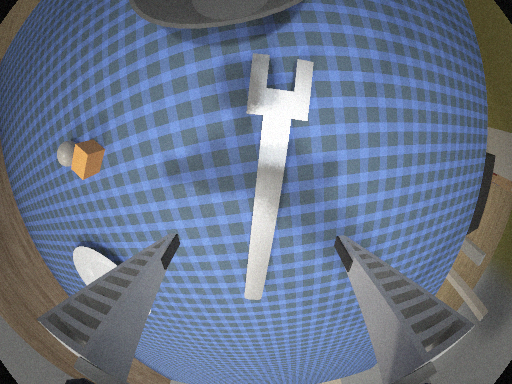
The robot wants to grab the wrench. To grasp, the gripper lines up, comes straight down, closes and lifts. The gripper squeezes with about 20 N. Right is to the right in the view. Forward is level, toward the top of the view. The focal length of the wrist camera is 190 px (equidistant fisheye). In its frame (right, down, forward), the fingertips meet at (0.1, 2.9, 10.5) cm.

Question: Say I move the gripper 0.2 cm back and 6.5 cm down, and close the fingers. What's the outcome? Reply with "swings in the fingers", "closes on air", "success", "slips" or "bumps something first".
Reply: closes on air

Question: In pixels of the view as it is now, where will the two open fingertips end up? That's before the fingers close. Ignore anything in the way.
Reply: (205, 198) and (309, 199)

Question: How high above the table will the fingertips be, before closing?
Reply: 1.7 cm

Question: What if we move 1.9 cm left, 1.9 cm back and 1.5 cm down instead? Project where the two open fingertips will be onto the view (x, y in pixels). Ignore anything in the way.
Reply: (168, 245) and (297, 250)

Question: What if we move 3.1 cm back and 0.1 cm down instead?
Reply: (189, 273) and (324, 275)
